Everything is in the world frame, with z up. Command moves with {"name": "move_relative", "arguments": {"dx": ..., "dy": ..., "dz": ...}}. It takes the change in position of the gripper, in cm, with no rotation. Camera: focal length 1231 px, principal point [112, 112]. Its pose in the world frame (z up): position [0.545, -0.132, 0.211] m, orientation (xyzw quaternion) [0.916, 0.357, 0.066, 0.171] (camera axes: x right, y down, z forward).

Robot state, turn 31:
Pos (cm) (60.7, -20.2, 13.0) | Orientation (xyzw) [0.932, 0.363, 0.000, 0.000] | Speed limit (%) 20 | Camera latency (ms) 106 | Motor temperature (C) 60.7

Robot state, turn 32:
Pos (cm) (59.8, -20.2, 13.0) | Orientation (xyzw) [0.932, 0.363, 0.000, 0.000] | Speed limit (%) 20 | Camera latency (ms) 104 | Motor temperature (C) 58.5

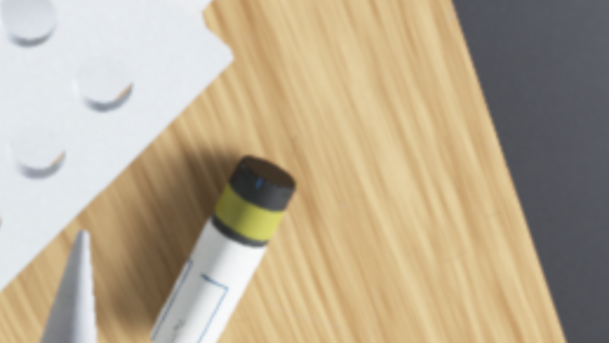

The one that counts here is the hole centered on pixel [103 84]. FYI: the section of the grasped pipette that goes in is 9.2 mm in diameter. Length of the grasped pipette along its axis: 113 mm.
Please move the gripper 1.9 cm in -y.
{"name": "move_relative", "arguments": {"dx": 0.0, "dy": -1.9, "dz": 0.0}}

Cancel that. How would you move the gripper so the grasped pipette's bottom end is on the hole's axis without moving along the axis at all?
{"name": "move_relative", "arguments": {"dx": -0.6, "dy": 1.1, "dz": 0.0}}

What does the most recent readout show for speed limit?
20%
